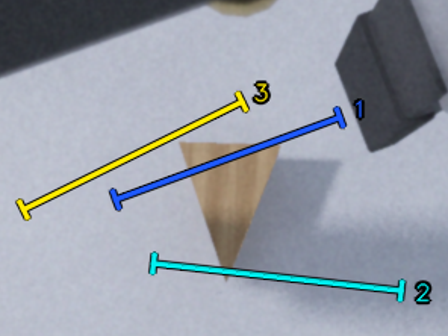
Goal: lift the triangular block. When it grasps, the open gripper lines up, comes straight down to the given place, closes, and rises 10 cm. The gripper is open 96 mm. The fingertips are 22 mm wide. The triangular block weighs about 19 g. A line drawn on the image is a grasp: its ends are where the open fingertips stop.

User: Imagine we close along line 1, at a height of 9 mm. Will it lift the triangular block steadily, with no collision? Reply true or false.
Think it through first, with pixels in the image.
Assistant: Open fingertips: [115, 199] and [339, 117]
Way in: clear.
The fingers overlap it by 26 mm from their tips.
Width at the pads: 34 mm
Once gripped, the pads press on it head-on.
Weight: about 19 g
Center of mass: [230, 193], 13 mm horizontally from the middle of where it's gripped
The pads can hold that.
Answer: true
